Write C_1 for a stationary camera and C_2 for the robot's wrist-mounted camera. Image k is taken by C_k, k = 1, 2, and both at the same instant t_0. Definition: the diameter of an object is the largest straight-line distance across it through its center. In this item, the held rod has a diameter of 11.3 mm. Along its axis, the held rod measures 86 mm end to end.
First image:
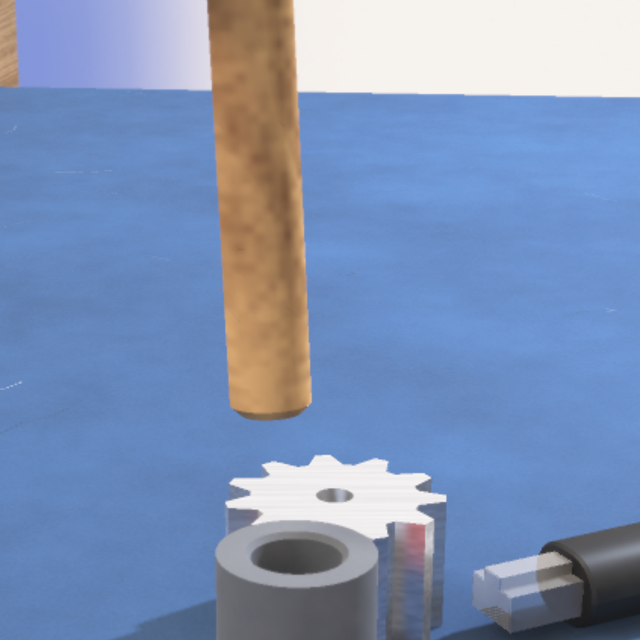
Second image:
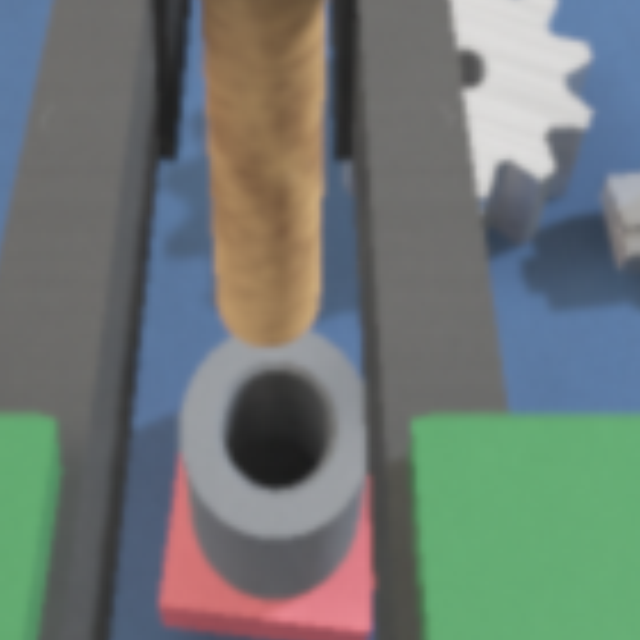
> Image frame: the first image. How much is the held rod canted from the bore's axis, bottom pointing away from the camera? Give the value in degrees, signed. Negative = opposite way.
-6

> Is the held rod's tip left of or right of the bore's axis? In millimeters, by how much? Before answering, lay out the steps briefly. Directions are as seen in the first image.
Bottom at (271, 413), bore at (296, 552)
Gap along the axis ≈ 18.1 mm
Pushed straight in, it lands at (271, 533)
Its miss has a component of 25.4 px left
Scale that way ≈ 7.17 px/mm
Offset = 25.4 / 7.17 = 3.5 mm
Answer: Left, 3.5 mm

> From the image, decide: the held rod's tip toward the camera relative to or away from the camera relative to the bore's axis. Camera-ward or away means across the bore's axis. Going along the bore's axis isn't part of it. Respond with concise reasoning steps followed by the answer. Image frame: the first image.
The first image: bottom at (271, 413), bore at (296, 552)
The second image: bottom at (268, 302), bore at (276, 426)
Let g be the gap along the axis, d the offset away from the first image's camera, and s the offset to the right in the first image
s ≈ -3.5 mm
In the first image it looks 19.1 mm out along the axis: 0.91 g + 0.41 d = 19.1
In the second image it looks 12.0 mm out along the axis: 0.28 g + 0.9 d - 0.34 s = 12.0
Solving: g = 18.1 mm, d = 6.4 mm
Answer: Away

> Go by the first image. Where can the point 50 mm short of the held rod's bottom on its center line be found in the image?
(252, 42)

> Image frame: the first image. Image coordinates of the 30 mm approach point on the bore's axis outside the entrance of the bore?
(297, 344)

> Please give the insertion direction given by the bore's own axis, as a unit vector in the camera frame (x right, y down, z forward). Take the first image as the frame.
[0.02, 0.94, 0.35]

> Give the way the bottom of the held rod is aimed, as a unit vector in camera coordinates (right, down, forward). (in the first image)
[0.06, 0.97, 0.25]

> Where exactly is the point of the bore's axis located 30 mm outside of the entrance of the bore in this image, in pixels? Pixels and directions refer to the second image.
(277, 332)

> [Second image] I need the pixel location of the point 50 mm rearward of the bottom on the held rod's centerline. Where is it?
(263, 32)

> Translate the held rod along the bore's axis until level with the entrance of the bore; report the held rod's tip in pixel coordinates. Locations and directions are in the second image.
(268, 359)
